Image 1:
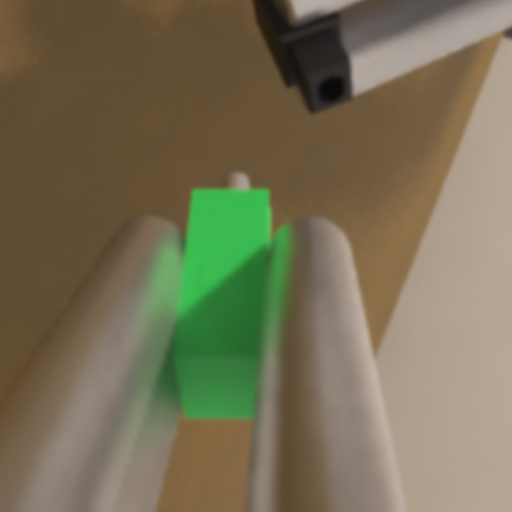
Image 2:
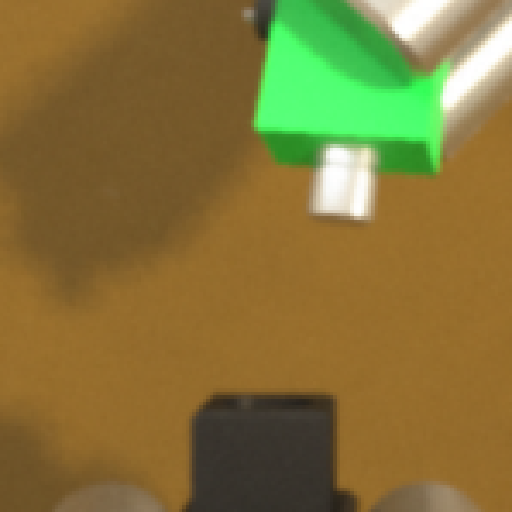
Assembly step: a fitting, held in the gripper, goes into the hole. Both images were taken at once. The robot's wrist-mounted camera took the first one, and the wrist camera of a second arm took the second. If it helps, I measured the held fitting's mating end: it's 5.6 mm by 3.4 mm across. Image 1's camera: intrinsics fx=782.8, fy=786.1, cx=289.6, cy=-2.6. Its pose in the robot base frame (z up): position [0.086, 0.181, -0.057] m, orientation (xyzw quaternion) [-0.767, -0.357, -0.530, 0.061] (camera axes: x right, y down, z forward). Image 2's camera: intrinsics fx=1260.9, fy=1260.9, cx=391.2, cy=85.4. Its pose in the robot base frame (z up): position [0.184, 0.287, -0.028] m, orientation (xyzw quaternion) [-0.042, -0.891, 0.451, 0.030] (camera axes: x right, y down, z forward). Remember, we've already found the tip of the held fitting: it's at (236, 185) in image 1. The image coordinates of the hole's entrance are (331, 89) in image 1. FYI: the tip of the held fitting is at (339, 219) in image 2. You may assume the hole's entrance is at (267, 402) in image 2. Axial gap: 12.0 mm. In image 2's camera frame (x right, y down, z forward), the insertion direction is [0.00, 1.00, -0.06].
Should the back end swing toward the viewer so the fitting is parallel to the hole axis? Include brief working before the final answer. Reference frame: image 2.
If it were straight, the fitting would be seen about 87° from end-on
It's seen about 107° from end-on
Its back end leans 107 - 87 = 20° away from the viewer, so its tip points toward the viewer
Answer: yes
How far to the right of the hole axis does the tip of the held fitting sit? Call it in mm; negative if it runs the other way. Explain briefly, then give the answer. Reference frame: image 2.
Tip at (339, 219), hole at (267, 402)
Gap along the axis ≈ 12.0 mm
Pushed straight in, it lands at (338, 361)
Its miss has a component of 70.0 px to the right
Scale that way ≈ 12.95 px/mm
Offset = 70.0 / 12.95 = 5.4 mm
Answer: +5.4
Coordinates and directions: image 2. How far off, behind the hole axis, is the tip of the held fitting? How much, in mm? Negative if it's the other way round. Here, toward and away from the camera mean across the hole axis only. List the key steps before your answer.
Image 2: tip at (339, 219), hole at (267, 402)
Image 1: tip at (236, 185), hole at (331, 89)
Let g be the gap along the axis, d the offset away from image 2's camera, and s the offset to the right in image 2
s ≈ 5.4 mm
In image 2 it looks 15.0 mm out along the axis: 0.98 g + 0.18 d - 0.01 s = 15.0
In image 1 it looks -16.9 mm across the axis (right is positive): -0.99 d + 0.13 s = -16.9
Solving: g = 12.1 mm, d = 17.8 mm
Answer: +17.8
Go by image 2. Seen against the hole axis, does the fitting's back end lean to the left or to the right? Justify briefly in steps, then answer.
Tip at (339, 219)
10 mm back along its center line: (354, 111)
If it were straight, that would be at (339, 102)
The difference has a component of 15.8 px to the right
At about 11.51 px/mm, that's 15.8 / 11.51 = 1.4 mm
Its back end leans asin(1.4 / 10) = 8° that way, so its tip points to the left
Answer: right
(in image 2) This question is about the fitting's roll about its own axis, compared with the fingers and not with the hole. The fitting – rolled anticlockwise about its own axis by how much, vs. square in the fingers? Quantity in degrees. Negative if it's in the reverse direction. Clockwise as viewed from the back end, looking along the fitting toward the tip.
0
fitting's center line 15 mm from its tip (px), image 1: (229, 291)
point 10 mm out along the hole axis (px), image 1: (358, 142)
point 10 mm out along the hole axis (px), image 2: (268, 258)
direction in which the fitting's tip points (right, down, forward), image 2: [-0.12, 0.91, -0.39]
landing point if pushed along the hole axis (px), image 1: (211, 116)
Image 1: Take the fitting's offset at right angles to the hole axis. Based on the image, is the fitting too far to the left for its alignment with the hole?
Yes
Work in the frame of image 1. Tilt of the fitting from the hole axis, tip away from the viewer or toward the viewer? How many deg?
away, 9°
